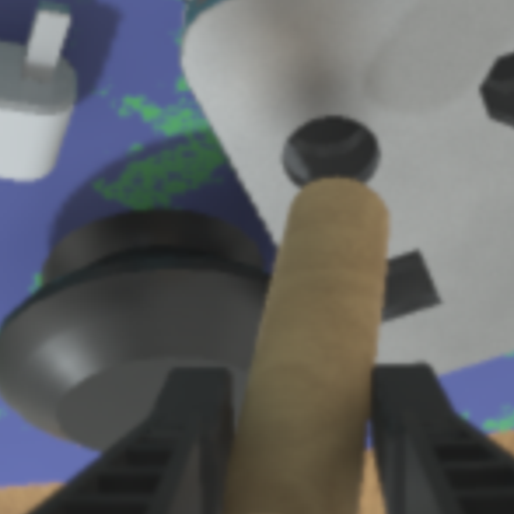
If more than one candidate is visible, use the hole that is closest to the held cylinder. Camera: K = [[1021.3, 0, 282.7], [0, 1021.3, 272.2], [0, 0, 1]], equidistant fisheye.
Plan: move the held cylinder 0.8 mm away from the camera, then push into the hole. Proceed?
Not yet. Swing the held cylinder's rear end 10° right and 4° away from the camera, pivoting on its leading end. Then make that move, and push it straight in.

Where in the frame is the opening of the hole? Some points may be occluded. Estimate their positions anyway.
(331, 157)

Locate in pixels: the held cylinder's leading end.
(339, 220)

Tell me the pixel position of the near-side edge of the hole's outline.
(325, 116)

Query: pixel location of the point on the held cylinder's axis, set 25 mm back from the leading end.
(323, 312)

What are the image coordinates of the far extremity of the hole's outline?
(336, 196)

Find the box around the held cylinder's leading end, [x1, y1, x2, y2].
[287, 177, 390, 261]

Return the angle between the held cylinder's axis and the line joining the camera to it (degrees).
36

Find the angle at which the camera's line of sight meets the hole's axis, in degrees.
35

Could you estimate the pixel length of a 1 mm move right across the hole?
5.1

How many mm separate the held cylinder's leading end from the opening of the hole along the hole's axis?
20.9 mm

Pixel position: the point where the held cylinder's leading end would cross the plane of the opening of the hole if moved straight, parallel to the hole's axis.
(330, 154)

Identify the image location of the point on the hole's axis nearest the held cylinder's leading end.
(340, 223)

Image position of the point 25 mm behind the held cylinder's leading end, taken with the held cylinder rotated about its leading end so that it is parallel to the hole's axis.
(351, 317)

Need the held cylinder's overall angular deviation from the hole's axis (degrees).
11
